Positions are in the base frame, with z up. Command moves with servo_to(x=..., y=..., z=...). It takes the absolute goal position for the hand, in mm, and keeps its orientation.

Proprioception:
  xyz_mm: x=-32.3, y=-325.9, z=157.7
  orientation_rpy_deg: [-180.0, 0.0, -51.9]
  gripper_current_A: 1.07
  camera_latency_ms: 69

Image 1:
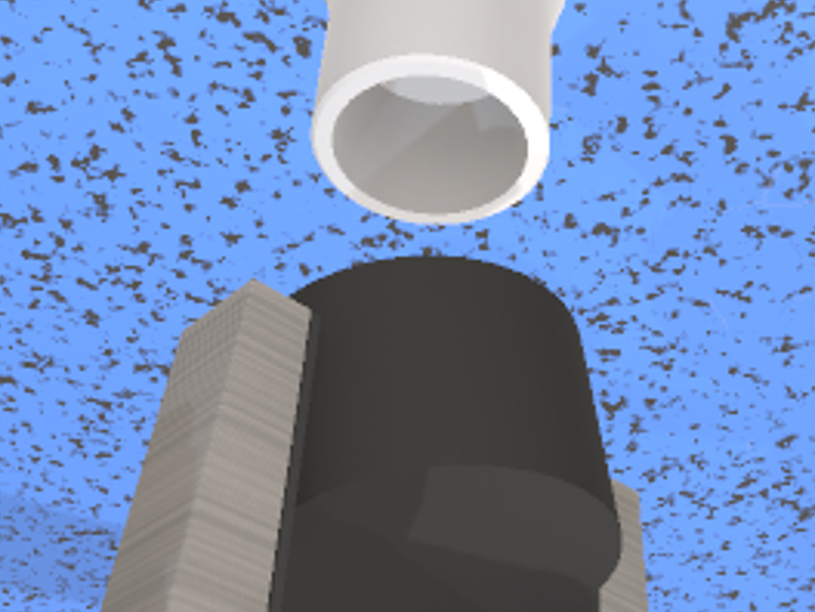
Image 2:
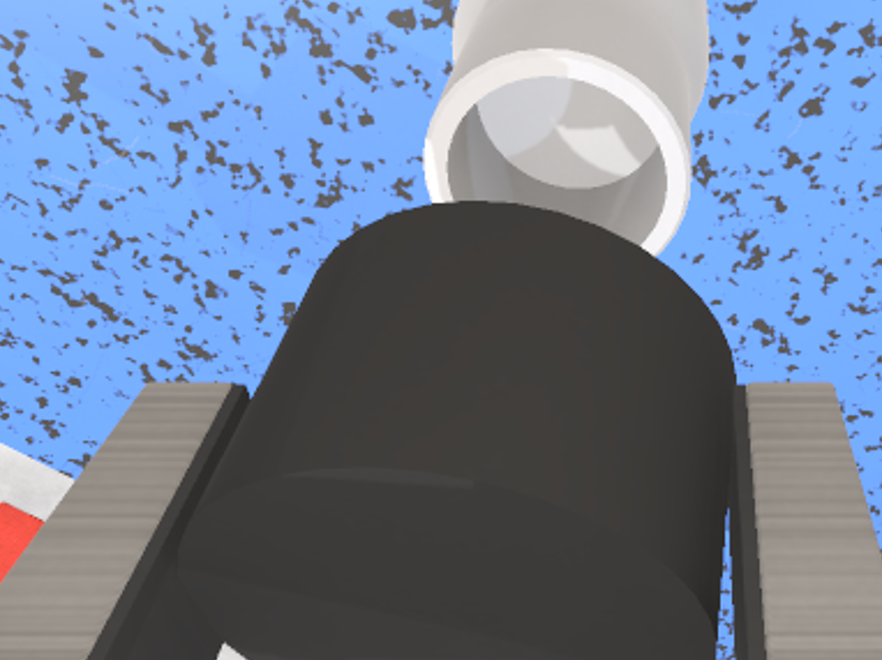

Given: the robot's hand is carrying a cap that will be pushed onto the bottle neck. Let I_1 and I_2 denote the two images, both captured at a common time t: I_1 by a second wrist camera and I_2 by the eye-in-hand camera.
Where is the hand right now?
x=-32.3, y=-325.9, z=157.7

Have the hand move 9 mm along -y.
servo_to(x=-32.3, y=-334.9, z=157.7)

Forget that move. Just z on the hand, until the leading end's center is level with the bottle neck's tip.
servo_to(x=-32.3, y=-325.9, z=127.8)
